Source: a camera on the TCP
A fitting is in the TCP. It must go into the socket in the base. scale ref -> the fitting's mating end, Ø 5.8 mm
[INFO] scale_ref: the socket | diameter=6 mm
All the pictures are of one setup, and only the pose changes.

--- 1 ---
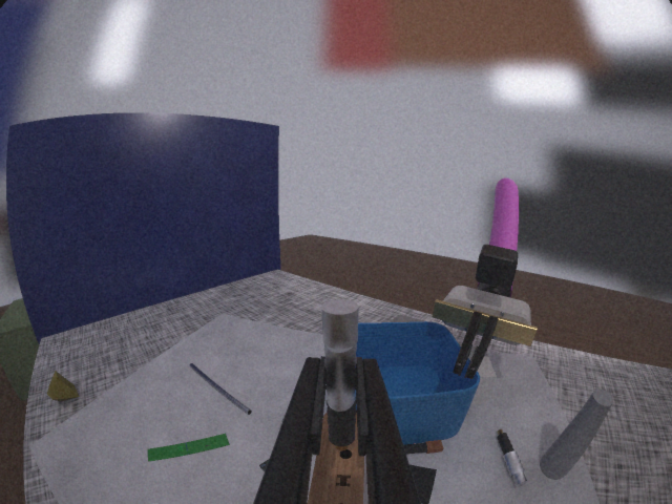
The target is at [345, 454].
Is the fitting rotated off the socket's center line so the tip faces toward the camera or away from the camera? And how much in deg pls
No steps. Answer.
toward, 1 deg

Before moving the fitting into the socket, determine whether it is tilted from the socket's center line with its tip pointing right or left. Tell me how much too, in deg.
right, 2 deg
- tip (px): [341, 445]
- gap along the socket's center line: 12 mm

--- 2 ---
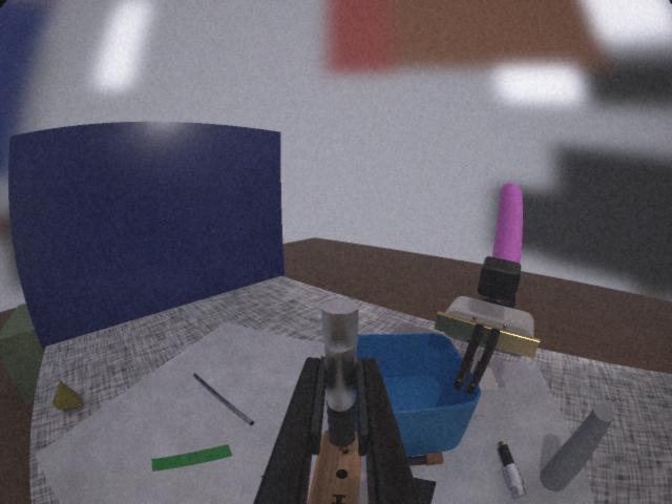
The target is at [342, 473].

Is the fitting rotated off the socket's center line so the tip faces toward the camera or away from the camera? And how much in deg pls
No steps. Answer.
toward, 1 deg

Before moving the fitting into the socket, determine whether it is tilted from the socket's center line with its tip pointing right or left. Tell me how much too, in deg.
right, 1 deg
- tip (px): [342, 446]
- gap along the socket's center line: 22 mm

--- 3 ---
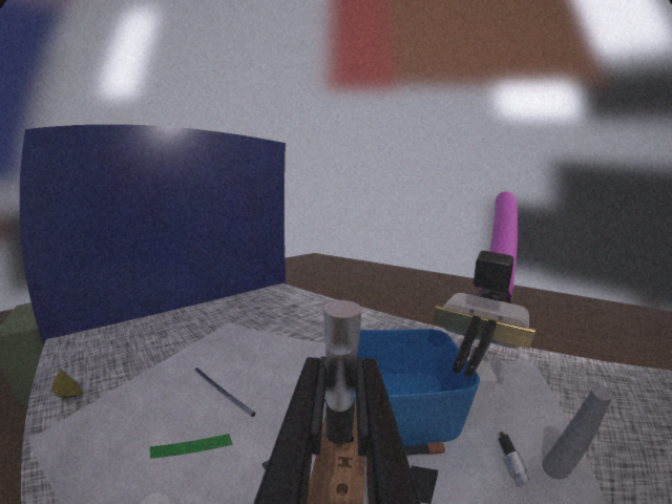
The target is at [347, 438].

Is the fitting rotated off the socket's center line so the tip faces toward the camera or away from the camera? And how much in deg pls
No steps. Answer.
away, 6 deg

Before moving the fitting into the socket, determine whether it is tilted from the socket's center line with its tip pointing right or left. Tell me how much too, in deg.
0 deg
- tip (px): [339, 442]
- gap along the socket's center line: 8 mm

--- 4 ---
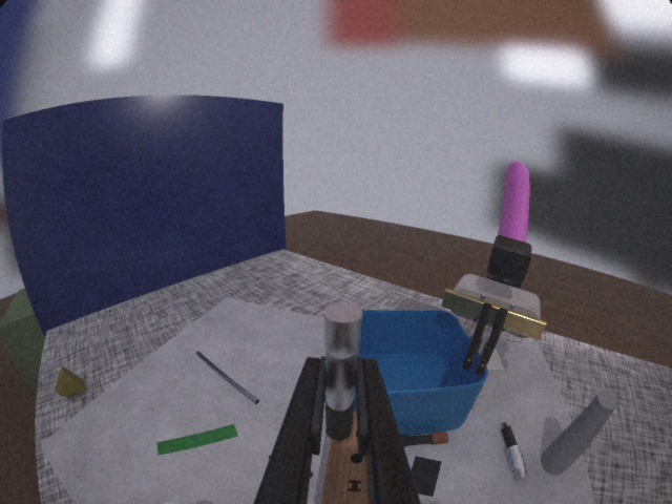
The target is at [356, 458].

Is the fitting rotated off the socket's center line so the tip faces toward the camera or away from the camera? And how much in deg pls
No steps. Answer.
0 deg

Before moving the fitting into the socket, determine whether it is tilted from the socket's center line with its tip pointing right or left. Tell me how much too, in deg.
left, 1 deg
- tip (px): [338, 437]
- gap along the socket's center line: 14 mm

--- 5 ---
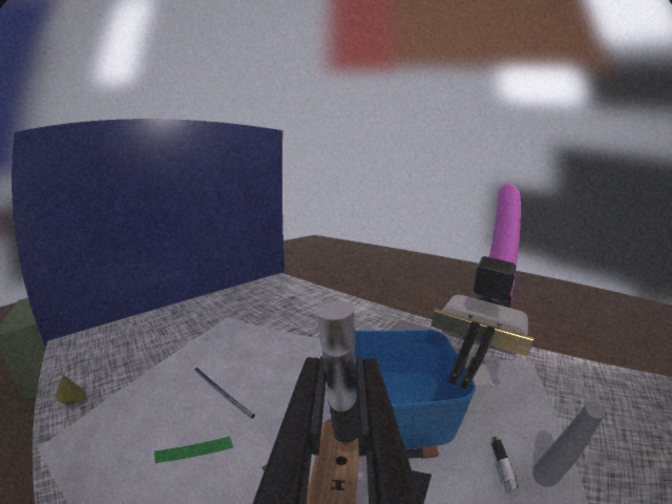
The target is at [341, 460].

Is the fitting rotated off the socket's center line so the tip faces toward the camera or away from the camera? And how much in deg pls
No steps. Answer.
away, 3 deg

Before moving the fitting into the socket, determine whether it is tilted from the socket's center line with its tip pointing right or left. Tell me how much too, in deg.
right, 4 deg
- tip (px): [347, 440]
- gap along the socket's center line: 24 mm

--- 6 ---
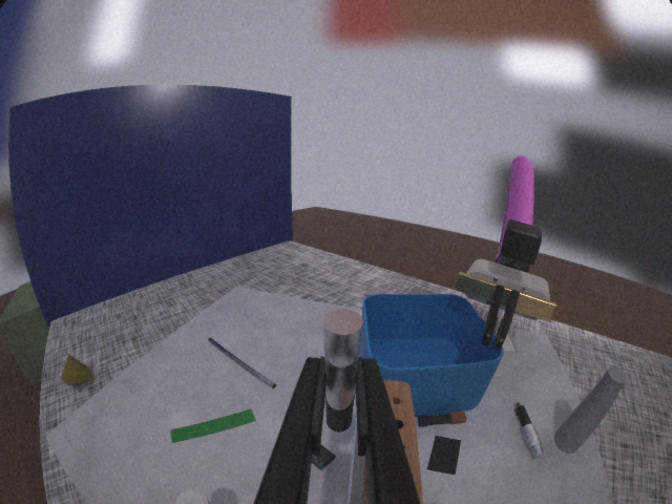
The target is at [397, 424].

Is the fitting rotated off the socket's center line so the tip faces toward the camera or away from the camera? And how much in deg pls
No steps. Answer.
away, 7 deg

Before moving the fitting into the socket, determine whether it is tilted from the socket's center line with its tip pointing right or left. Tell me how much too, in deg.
left, 2 deg
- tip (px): [338, 427]
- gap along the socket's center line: 1 mm

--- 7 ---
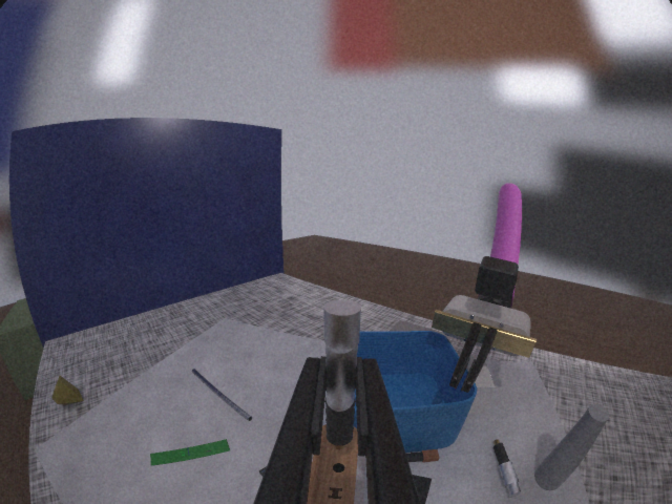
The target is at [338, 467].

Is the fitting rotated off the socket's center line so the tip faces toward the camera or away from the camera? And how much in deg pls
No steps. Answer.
0 deg

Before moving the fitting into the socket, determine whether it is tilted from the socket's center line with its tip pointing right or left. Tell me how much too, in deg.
0 deg
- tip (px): [339, 444]
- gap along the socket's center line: 22 mm

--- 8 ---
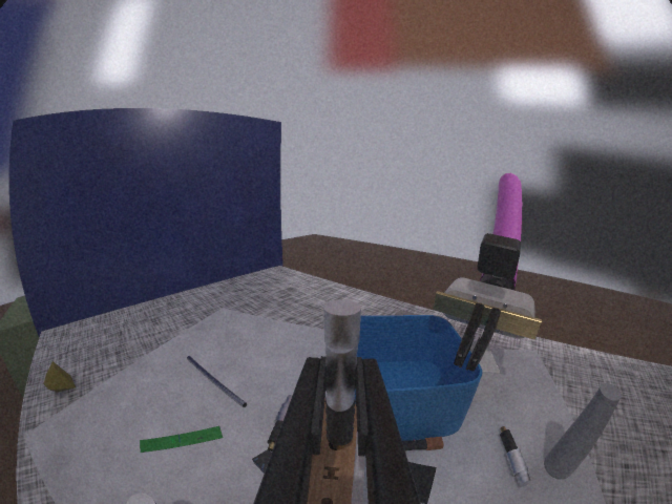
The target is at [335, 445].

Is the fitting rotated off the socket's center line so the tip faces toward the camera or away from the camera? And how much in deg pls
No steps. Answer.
0 deg

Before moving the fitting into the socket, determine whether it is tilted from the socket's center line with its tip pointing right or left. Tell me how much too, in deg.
0 deg
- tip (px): [339, 444]
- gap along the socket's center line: 0 mm
